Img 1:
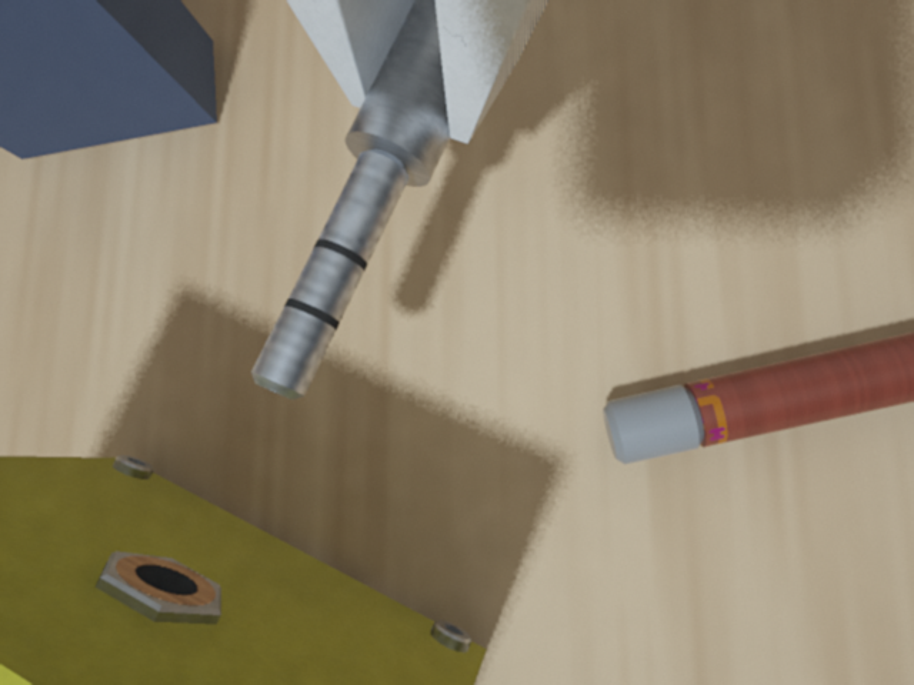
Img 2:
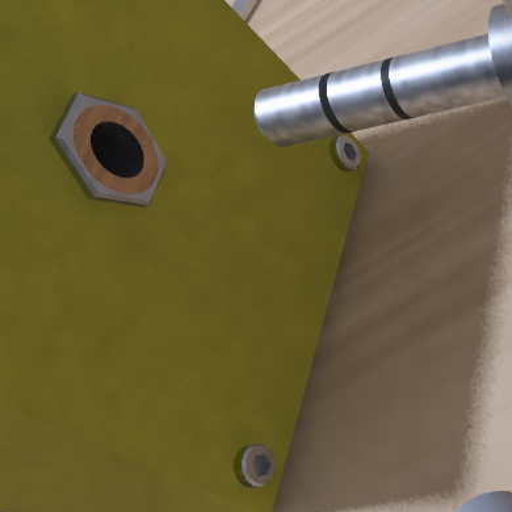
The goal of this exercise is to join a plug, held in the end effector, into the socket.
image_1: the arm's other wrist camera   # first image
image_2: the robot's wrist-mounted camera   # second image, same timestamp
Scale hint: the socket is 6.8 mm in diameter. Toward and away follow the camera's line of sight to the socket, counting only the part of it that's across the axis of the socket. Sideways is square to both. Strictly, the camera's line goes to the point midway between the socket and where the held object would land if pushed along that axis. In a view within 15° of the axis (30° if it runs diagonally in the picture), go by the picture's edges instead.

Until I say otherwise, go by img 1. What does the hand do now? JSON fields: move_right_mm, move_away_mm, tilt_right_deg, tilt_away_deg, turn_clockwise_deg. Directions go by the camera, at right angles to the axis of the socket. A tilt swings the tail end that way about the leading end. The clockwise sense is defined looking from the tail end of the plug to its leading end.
{"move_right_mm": -1.5, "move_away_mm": -0.6, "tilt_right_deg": 0, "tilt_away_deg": -5, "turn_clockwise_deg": 0}
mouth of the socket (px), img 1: (167, 579)
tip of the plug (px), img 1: (274, 392)
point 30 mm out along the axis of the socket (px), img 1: (292, 323)
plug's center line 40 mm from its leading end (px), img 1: (421, 90)
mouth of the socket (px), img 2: (117, 150)
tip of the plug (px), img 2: (268, 120)
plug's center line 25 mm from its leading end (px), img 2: (469, 72)
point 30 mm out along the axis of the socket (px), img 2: (318, 88)
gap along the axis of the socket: 22.3 mm
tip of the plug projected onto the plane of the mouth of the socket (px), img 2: (123, 163)
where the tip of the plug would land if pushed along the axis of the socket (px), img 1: (181, 582)
